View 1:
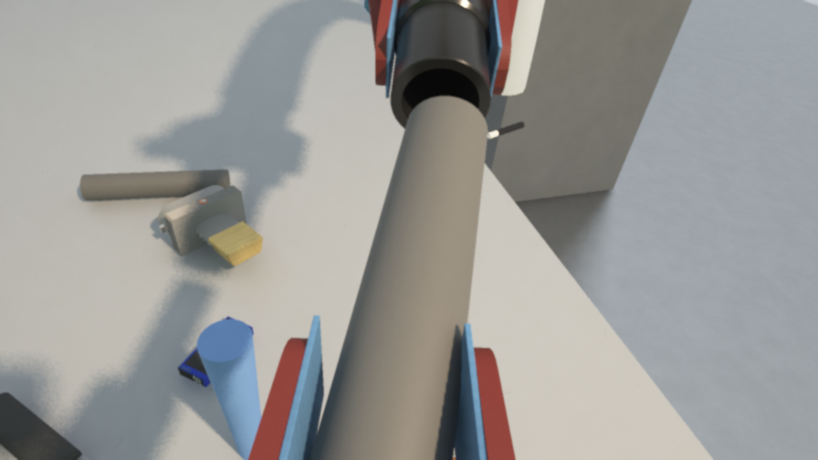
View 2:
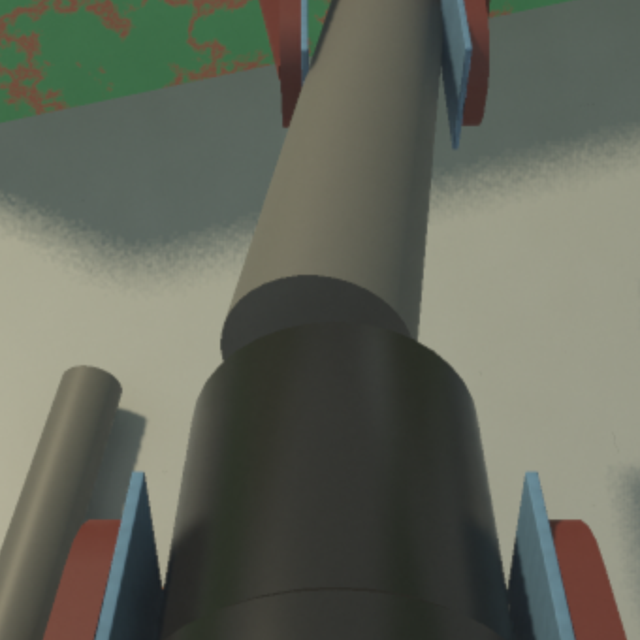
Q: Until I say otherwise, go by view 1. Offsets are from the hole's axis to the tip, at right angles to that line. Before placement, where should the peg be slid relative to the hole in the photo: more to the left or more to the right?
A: It should be slid more to the left.

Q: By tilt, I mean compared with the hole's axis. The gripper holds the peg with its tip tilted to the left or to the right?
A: The tip is tilted to the right.

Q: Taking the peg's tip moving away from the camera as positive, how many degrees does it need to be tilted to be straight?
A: -2°

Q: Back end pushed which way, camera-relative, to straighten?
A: Away from the camera.
